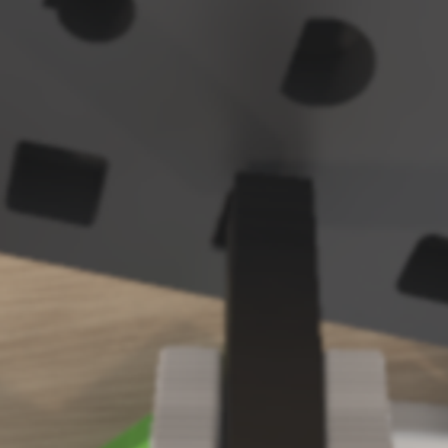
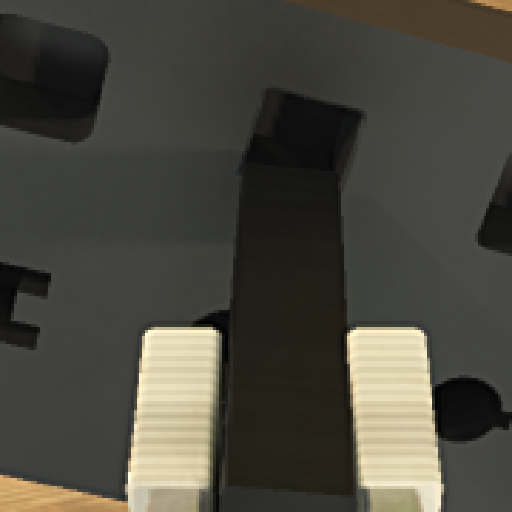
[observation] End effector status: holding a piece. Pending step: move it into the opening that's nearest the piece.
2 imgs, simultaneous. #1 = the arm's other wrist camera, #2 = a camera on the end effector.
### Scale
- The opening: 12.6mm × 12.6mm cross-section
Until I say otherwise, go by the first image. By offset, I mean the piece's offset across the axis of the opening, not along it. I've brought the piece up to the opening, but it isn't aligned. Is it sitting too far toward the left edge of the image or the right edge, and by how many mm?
The right edge, 1.9 mm

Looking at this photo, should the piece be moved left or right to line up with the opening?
It should be moved left.

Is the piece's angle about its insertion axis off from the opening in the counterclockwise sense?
Yes.

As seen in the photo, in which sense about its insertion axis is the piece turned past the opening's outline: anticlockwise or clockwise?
anticlockwise

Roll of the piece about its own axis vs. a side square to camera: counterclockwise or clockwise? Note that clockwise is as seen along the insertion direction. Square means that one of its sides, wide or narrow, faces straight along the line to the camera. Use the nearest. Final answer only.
Clockwise

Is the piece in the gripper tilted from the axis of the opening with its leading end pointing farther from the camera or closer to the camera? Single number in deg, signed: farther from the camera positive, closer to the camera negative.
+2

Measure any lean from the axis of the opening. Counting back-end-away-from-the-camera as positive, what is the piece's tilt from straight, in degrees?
-2 degrees

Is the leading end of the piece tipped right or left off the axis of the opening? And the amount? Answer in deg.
0 degrees

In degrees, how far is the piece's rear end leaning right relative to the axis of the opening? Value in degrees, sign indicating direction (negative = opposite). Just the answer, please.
0

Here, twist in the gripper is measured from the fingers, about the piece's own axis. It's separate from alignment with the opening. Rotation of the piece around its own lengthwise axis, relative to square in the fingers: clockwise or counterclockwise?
Clockwise

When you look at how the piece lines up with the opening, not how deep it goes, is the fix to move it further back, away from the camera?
Yes

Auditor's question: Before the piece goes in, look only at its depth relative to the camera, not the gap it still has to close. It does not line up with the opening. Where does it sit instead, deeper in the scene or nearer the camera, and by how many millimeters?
Nearer the camera, 7.4 mm

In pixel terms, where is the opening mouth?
[257, 228]

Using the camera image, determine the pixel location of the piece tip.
[269, 206]

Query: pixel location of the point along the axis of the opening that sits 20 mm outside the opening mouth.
[256, 316]

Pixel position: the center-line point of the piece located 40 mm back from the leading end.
[271, 396]

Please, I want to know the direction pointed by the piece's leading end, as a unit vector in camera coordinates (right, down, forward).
[-0.01, -0.72, 0.69]

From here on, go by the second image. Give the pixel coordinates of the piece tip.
[286, 209]

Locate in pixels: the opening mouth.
[301, 146]

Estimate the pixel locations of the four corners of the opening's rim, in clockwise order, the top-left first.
[266, 89], [364, 115], [335, 201], [240, 177]

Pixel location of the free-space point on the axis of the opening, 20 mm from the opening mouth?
[303, 222]

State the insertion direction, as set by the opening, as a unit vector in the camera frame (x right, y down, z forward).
[0.00, -0.55, 0.84]

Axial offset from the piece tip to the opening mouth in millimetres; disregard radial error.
3.1 mm

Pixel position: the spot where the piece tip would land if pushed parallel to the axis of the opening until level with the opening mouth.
[286, 198]

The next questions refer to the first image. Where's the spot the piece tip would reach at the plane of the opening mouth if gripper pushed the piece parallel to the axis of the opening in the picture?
[269, 193]
